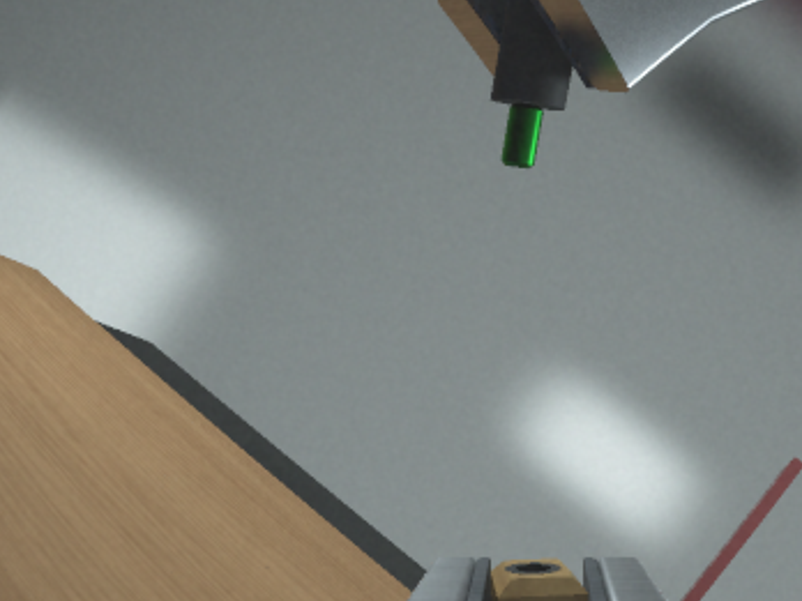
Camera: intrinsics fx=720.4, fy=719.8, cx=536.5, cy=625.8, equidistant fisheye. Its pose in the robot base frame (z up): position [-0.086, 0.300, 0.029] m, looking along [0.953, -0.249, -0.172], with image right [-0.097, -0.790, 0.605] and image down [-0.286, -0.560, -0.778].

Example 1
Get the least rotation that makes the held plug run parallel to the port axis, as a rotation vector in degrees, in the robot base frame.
[-8, 16, -13]
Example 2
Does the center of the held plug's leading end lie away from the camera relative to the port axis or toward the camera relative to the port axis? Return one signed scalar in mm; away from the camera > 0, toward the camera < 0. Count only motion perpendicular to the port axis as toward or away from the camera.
1
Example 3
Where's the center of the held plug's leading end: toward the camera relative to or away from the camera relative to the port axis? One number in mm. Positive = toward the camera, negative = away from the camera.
-1
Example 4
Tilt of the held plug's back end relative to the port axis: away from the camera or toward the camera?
toward
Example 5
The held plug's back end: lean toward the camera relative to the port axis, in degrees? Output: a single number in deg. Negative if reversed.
20
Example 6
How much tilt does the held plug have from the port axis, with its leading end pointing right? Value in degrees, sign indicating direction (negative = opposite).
-10
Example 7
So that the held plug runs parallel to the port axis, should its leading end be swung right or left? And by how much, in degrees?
right, 10°
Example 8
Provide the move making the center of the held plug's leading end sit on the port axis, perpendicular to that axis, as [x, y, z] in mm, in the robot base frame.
[-1.0, -1.2, 1.0]
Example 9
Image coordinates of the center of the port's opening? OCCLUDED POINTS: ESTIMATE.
(533, 568)
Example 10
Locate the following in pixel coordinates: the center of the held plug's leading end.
(516, 167)
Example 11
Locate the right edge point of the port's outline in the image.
(551, 568)
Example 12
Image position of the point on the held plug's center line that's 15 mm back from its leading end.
(531, 82)
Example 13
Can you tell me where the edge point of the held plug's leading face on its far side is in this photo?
(517, 167)
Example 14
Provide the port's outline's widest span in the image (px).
36 px
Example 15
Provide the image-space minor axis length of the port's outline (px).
8 px
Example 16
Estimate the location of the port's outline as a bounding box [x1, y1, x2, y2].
[515, 564, 551, 572]
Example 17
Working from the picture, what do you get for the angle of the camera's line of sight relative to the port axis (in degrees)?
78°
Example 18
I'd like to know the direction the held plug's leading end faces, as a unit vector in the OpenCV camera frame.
[-0.16, 0.79, 0.59]
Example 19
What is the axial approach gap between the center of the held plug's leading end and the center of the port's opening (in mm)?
67 mm
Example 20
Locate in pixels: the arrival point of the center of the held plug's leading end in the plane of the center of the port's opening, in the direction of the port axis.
(523, 567)
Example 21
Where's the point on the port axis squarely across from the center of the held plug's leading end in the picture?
(527, 165)
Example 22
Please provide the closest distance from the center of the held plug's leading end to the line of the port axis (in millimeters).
2 mm
